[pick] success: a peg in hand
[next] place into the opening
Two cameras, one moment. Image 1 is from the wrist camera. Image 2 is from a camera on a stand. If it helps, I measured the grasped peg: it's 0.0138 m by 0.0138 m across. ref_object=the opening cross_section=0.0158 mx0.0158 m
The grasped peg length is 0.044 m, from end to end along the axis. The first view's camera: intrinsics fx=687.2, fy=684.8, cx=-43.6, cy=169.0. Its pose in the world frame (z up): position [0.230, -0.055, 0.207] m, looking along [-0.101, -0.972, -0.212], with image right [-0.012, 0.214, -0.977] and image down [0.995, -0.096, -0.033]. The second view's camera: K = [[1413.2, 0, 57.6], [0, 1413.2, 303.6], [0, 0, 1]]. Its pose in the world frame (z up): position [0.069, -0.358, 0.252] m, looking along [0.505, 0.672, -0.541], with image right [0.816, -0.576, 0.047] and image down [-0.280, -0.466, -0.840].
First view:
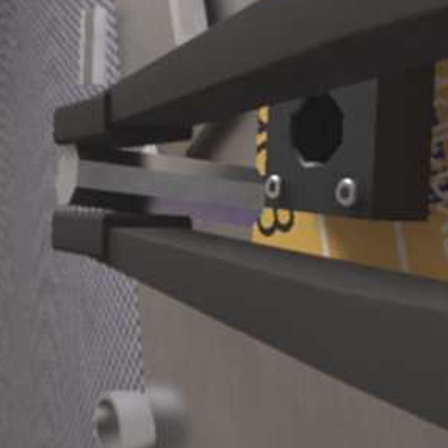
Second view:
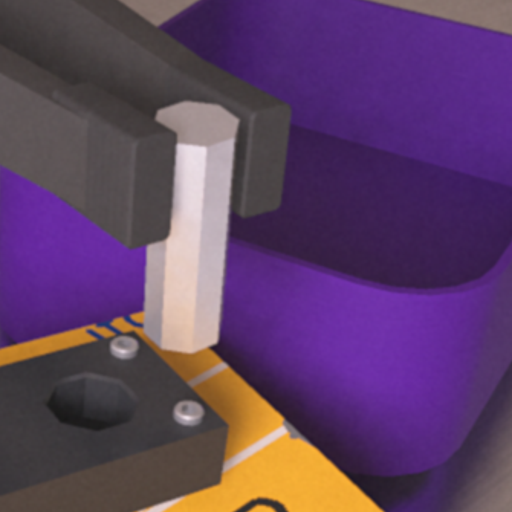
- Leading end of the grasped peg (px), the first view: [247, 197]
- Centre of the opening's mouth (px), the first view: [314, 129]
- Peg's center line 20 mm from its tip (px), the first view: [167, 187]
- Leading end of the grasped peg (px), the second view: [182, 327]
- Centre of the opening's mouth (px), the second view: [91, 400]
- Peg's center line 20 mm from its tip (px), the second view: [188, 240]
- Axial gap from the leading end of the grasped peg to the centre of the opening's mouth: 14.2 mm
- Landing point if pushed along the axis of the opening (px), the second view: [175, 389]
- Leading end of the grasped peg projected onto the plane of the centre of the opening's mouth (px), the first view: [300, 199]
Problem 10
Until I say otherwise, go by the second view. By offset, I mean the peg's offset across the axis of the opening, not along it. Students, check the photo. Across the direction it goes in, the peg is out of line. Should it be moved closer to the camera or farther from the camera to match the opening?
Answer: Closer
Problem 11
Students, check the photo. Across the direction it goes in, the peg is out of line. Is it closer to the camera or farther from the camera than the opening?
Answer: Farther
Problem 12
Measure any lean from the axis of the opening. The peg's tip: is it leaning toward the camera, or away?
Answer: away
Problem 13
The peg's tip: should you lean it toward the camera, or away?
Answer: toward
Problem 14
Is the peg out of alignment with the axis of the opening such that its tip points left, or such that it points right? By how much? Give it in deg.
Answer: 2 degrees right
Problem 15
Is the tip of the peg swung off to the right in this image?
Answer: Yes.
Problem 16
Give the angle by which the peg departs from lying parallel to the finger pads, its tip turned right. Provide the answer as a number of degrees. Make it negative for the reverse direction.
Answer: 6
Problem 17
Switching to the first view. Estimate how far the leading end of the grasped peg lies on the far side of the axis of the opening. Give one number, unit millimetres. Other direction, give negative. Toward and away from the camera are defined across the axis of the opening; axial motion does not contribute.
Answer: 3.4
